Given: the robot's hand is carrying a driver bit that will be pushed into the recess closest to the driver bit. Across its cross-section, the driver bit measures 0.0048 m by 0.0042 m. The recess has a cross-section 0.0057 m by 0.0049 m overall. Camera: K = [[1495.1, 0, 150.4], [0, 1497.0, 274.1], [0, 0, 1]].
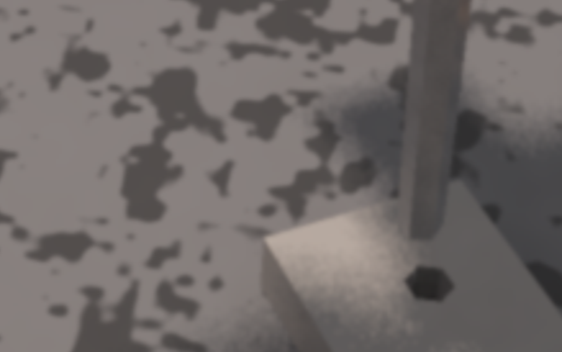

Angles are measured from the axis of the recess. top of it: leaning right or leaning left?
left
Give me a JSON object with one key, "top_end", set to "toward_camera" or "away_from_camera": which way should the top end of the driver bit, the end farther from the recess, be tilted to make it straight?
{"top_end": "away_from_camera"}
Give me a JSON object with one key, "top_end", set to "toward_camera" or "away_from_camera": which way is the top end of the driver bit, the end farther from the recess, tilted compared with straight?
{"top_end": "toward_camera"}
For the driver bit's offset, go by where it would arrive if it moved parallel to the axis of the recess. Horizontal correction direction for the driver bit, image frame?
right
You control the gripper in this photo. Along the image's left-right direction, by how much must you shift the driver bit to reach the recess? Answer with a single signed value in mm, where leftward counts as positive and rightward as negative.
-2 mm
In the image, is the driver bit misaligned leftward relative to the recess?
Yes
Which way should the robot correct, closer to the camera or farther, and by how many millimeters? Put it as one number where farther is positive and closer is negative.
+2 mm
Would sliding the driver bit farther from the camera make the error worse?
No
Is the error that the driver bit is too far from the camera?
No
